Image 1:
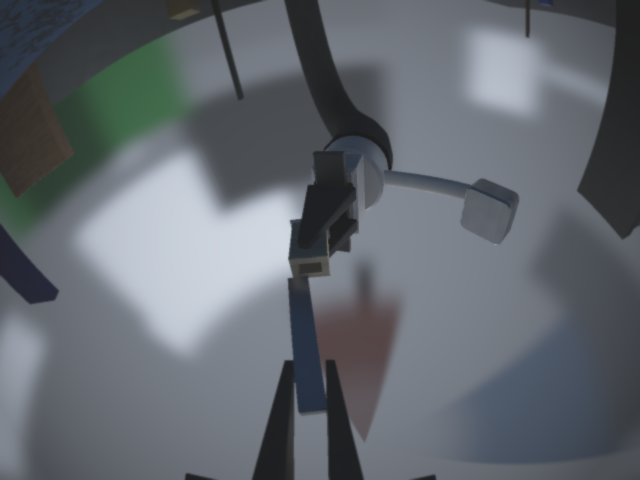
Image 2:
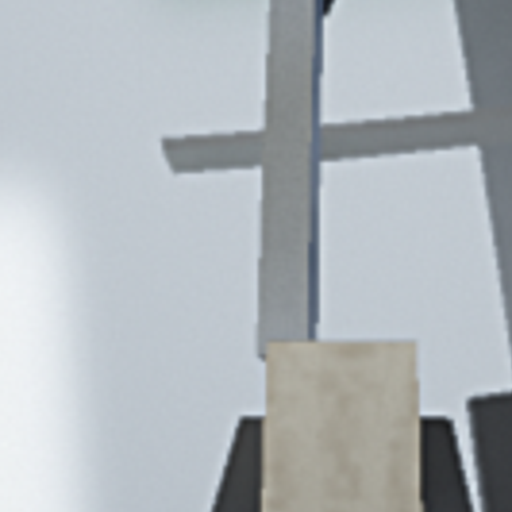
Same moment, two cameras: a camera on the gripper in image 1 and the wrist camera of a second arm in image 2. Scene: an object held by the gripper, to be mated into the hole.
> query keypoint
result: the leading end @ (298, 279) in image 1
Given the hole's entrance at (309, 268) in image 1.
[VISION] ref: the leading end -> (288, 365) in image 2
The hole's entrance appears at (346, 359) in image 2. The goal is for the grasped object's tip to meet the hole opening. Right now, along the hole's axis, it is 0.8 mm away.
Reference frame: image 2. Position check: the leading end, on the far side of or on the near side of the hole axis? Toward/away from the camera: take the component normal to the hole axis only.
far side

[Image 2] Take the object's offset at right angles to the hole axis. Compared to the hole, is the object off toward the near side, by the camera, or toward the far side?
Toward the far side, 8.4 mm.

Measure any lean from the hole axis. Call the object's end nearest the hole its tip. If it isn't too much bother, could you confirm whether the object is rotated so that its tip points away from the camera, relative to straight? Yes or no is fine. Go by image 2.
Yes

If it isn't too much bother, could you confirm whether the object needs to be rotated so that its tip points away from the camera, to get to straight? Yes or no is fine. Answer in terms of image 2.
No

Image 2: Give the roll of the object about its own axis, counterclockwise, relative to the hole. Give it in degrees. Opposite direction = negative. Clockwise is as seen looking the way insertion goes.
-3
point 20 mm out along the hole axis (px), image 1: (309, 295)
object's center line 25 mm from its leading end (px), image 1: (301, 313)
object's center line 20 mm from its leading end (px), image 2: (291, 215)
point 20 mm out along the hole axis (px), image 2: (347, 204)
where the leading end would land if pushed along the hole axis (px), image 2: (288, 370)
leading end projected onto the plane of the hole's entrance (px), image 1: (298, 278)
